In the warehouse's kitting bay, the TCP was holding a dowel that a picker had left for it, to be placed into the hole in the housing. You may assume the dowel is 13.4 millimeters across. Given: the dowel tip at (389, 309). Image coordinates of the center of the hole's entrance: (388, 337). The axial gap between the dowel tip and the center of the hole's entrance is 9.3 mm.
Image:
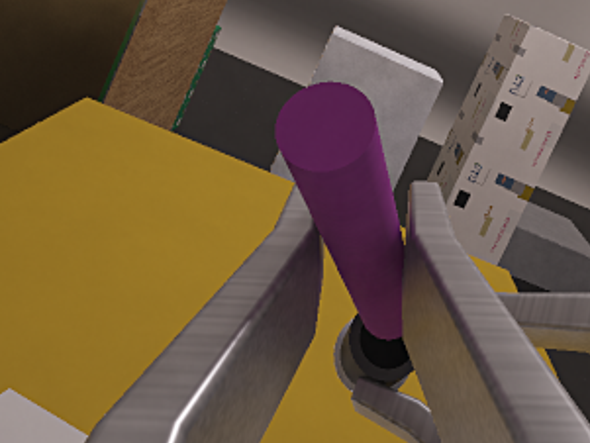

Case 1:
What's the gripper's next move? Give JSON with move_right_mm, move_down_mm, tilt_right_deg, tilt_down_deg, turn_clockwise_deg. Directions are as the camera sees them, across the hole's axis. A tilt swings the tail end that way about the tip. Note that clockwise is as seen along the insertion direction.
{"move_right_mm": 1.1, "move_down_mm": 4.8, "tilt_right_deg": 13, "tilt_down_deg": 4, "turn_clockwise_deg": 0}
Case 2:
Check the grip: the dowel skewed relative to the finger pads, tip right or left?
Right
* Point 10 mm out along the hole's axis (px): (394, 331)
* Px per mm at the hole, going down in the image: 4.4
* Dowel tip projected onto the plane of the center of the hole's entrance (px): (384, 316)
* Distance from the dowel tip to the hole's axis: 4.9 mm
